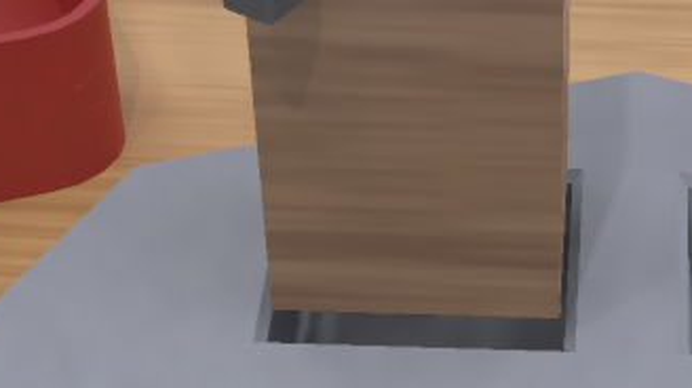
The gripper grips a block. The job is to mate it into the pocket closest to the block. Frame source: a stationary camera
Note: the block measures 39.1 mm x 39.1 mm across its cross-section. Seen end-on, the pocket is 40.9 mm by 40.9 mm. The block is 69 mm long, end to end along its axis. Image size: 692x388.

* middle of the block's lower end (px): (426, 233)
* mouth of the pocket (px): (425, 251)
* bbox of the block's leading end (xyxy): [276, 155, 563, 319]
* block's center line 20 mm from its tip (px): (422, 112)
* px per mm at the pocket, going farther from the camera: 4.1
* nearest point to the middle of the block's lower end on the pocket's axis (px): (424, 234)
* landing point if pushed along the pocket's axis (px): (426, 250)

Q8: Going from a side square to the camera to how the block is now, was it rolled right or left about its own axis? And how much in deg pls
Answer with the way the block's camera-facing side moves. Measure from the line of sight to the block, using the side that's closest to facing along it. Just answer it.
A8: 5° left

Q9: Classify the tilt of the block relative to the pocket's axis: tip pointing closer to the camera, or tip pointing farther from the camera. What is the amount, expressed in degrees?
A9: 0°
